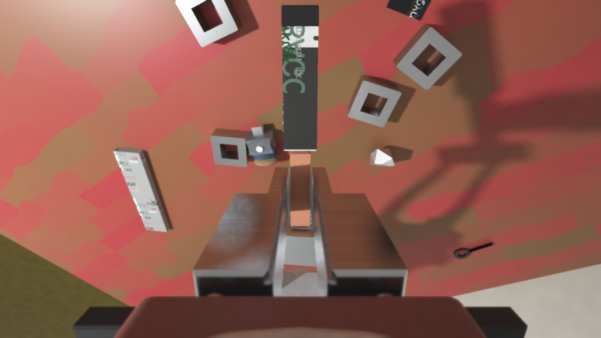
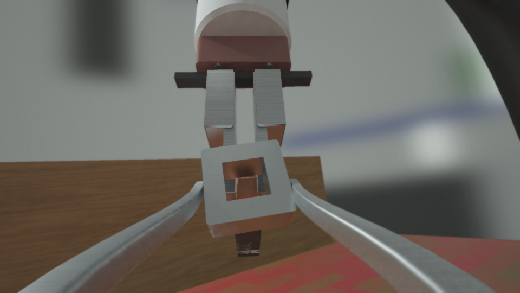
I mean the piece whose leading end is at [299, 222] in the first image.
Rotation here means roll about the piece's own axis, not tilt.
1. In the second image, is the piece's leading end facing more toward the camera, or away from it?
away
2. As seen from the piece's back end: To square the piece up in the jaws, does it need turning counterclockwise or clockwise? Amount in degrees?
clockwise, 7.6 degrees
